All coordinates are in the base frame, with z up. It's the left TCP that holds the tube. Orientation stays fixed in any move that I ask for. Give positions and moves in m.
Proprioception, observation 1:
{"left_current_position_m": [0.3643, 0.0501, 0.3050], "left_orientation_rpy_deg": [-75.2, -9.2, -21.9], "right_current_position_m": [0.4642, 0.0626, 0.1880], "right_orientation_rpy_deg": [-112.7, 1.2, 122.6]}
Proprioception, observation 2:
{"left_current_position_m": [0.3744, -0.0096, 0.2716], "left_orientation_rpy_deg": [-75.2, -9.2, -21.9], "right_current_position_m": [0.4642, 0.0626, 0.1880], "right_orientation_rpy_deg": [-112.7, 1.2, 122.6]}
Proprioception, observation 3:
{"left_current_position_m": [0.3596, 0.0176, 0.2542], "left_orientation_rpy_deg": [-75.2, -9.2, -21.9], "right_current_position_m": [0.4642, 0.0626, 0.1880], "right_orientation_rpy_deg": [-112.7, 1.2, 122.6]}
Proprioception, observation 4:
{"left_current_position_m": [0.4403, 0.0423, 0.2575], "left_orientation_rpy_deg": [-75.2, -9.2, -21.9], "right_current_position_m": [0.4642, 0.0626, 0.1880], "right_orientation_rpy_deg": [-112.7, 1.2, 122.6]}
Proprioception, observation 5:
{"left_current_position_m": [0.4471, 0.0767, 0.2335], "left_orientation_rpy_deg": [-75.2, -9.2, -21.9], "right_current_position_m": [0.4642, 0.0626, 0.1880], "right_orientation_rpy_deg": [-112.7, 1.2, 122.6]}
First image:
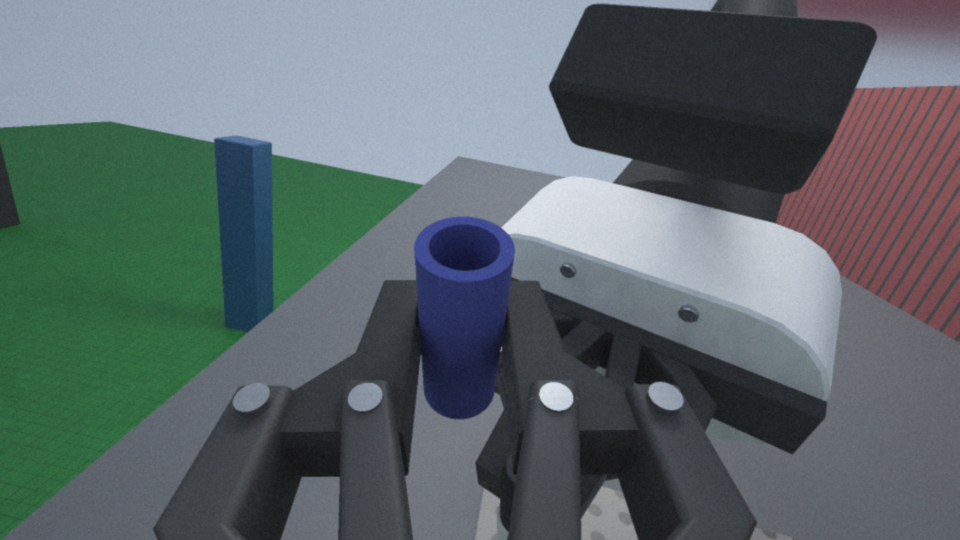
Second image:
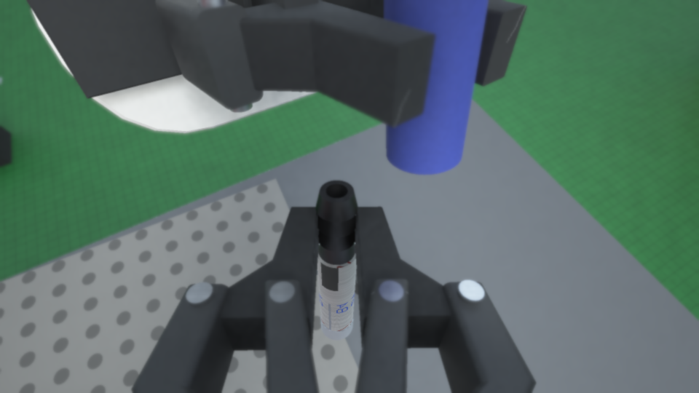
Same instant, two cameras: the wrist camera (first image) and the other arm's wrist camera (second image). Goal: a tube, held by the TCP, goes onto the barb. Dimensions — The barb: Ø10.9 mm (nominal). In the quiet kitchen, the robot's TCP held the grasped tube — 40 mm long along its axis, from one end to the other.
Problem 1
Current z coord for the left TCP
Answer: 0.2335
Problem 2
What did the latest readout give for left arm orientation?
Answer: [-75.2, -9.2, -21.9]
